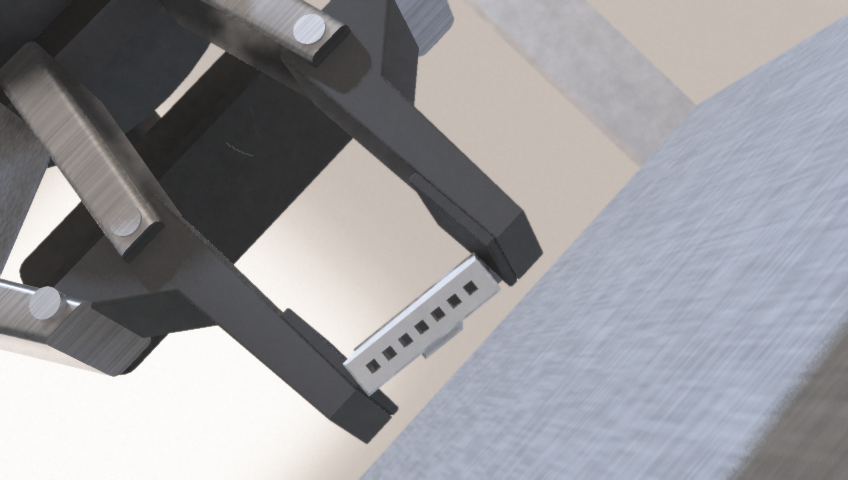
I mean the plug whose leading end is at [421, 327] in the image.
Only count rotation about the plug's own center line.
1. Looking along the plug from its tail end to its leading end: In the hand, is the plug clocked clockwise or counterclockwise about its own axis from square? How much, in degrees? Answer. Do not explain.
Counterclockwise, 8°
